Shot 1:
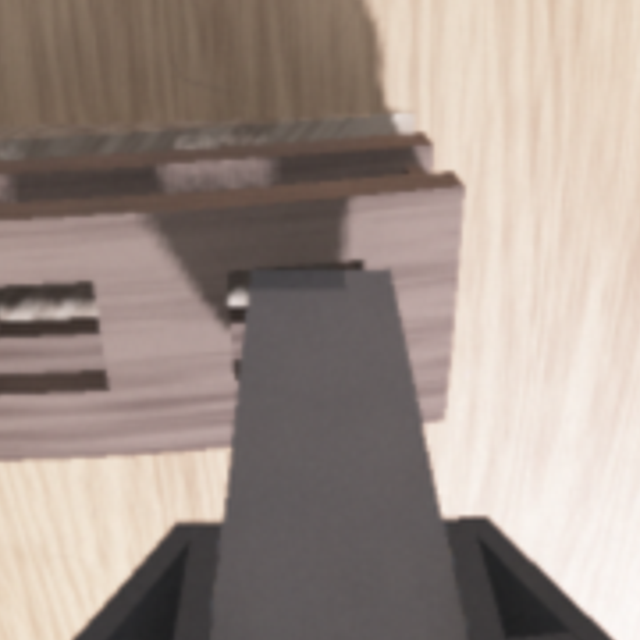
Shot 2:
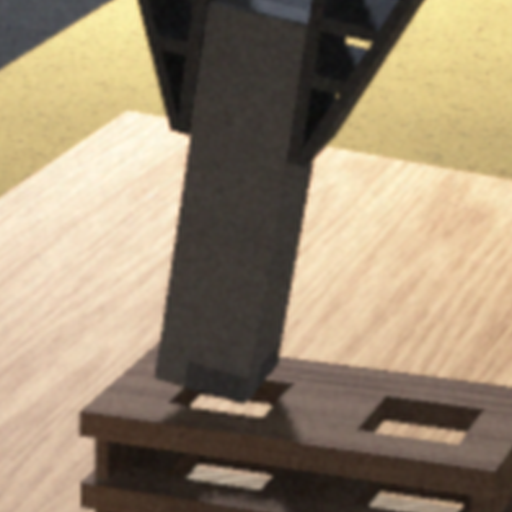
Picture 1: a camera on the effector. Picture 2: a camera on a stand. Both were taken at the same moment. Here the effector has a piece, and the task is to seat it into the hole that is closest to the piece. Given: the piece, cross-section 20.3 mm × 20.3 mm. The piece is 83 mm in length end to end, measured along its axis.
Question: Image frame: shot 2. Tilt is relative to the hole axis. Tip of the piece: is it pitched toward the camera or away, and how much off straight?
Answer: Away, 8°
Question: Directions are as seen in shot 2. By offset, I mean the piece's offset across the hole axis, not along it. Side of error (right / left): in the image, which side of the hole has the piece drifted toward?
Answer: Left
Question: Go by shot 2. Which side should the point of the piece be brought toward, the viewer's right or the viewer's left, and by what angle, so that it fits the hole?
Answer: The viewer's right, 7°
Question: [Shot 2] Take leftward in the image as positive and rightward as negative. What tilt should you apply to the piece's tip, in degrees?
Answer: -7°
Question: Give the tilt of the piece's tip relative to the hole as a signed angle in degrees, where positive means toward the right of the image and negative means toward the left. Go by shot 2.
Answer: -7°
